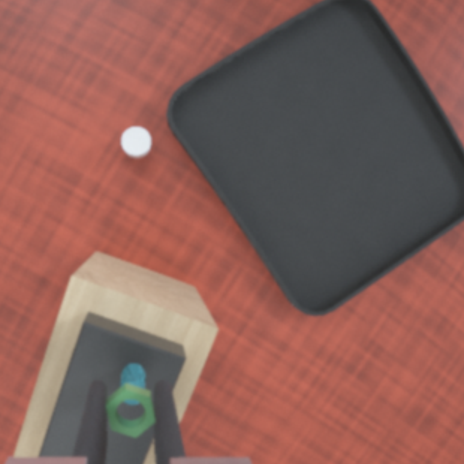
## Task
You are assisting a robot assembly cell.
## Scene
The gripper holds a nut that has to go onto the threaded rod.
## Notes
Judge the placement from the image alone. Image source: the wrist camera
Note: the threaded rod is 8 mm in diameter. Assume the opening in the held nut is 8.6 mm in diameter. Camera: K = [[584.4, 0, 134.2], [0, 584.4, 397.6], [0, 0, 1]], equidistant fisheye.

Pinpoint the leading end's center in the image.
[131, 406]

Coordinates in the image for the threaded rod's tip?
[132, 393]

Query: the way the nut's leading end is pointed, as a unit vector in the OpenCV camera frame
[0.01, -0.29, 0.96]

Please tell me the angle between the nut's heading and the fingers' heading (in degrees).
1

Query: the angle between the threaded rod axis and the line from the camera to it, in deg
19

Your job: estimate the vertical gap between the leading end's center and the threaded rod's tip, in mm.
12

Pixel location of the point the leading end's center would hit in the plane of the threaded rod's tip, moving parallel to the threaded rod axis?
[132, 393]

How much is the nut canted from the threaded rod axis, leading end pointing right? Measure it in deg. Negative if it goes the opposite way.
0
